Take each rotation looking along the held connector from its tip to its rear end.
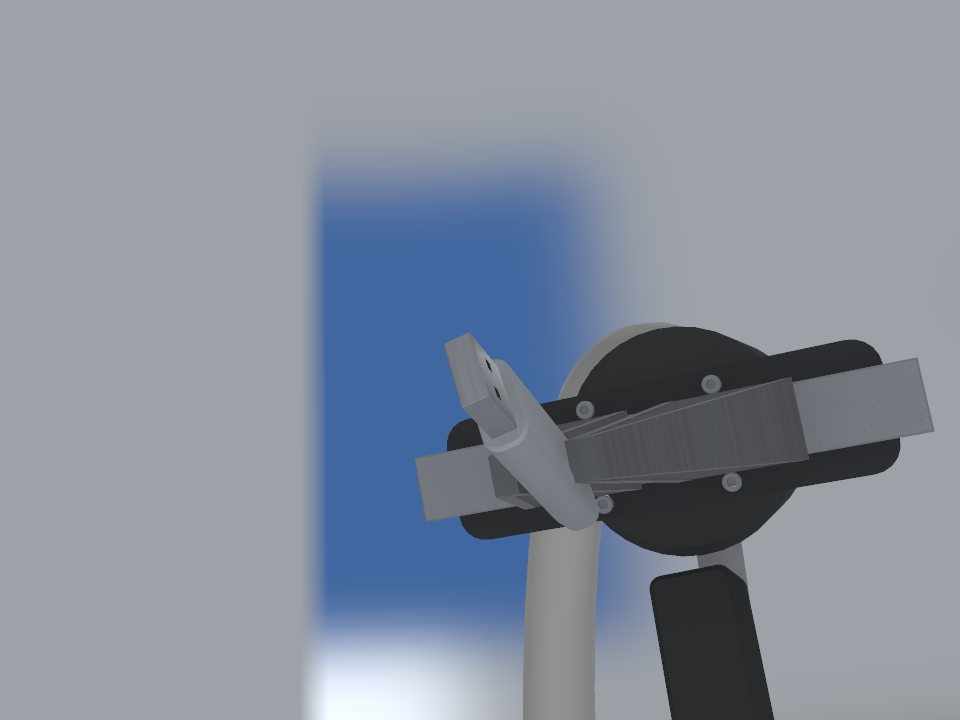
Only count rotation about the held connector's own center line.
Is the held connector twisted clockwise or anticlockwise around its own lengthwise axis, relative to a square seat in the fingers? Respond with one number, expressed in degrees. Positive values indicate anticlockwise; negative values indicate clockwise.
14
